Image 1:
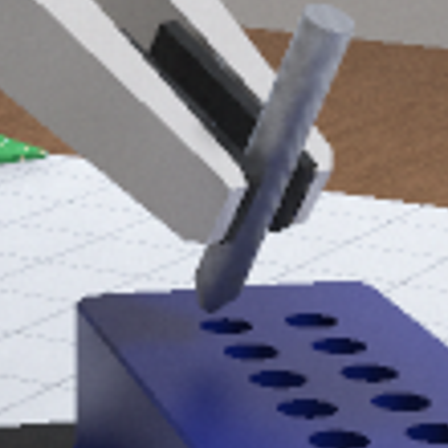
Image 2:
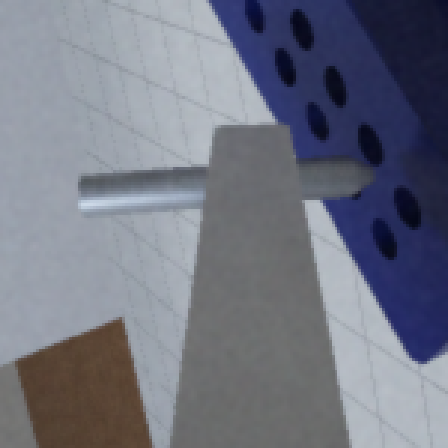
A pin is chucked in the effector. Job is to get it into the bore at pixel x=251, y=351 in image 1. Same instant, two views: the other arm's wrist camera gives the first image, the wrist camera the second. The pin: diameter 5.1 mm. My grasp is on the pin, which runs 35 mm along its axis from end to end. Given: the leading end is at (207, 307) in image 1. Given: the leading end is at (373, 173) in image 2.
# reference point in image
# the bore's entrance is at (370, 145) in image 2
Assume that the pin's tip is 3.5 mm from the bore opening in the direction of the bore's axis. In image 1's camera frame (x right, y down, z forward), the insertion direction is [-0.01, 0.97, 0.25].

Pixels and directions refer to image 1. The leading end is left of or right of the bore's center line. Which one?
Left

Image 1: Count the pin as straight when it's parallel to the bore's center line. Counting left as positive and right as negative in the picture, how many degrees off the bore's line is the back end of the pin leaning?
-18°

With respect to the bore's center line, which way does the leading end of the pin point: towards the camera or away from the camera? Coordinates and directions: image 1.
Away

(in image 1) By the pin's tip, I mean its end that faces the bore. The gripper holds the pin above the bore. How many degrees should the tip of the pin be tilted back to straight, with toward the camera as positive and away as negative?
+19°

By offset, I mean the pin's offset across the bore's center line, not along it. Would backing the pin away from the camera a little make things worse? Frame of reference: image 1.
Yes

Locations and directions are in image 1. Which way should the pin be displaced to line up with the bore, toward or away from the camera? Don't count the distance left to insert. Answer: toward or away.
toward
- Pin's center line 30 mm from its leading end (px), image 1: (311, 60)
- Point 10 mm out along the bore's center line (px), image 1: (253, 254)
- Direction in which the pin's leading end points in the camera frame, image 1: [-0.32, 0.79, 0.53]
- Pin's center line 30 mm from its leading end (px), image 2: (122, 193)
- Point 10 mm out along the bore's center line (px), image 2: (302, 171)
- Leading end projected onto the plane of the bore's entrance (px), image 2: (397, 164)
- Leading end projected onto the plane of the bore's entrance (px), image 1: (207, 340)
